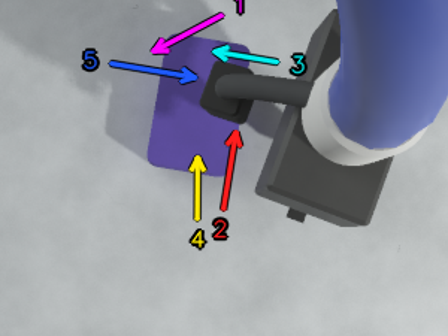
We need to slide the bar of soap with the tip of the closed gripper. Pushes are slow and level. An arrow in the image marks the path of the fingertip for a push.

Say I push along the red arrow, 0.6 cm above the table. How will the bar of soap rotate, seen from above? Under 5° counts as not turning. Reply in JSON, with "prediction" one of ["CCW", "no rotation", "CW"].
{"prediction": "CCW"}
